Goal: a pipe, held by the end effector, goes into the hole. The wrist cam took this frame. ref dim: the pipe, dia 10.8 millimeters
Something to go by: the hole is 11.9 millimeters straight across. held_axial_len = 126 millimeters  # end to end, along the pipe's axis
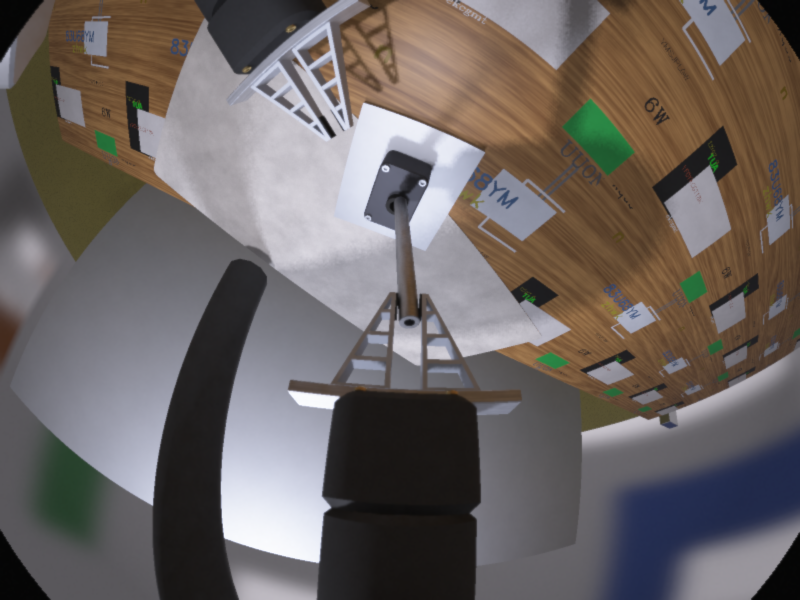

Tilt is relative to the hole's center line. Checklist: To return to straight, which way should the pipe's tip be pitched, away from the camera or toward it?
The tip should be pitched 10° toward the camera.

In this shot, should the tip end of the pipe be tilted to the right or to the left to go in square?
It should be tilted to the right.

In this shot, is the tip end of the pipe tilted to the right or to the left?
It's tilted to the left.

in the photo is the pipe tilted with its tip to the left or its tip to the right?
left

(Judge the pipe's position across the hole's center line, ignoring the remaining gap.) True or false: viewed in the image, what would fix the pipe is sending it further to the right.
False

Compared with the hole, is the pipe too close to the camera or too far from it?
Too close

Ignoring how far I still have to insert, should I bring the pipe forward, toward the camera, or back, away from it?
I should bring it back.
